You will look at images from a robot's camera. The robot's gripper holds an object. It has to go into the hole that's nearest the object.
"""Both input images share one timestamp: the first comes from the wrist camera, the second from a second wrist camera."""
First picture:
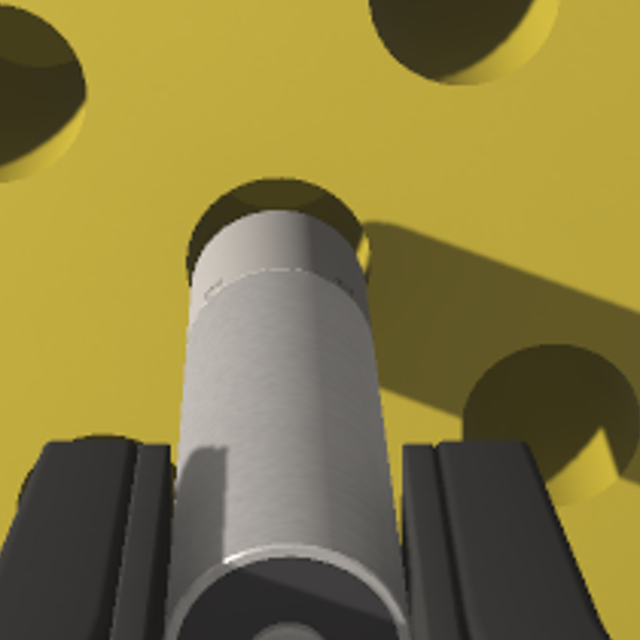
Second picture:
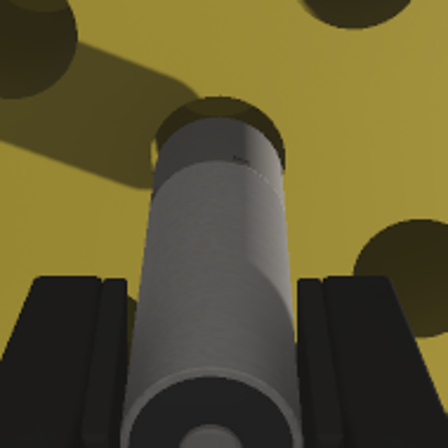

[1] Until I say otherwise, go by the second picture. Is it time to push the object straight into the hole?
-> Yes. It's lined up and straight, so guide it straight in.
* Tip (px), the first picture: [278, 290]
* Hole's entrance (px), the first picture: [278, 264]
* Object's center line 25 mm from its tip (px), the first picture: [281, 401]
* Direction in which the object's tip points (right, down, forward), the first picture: [-0.01, -0.25, 0.97]
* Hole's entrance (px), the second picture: [218, 159]
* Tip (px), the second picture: [218, 176]
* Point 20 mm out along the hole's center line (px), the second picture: [217, 220]
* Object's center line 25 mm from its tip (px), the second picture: [215, 259]
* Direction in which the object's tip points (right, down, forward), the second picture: [0.01, -0.25, 0.97]
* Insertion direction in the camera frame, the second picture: [0.01, -0.25, 0.97]
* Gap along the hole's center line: 6 mm
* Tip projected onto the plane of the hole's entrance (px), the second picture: [218, 158]
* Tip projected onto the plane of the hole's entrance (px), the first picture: [278, 266]
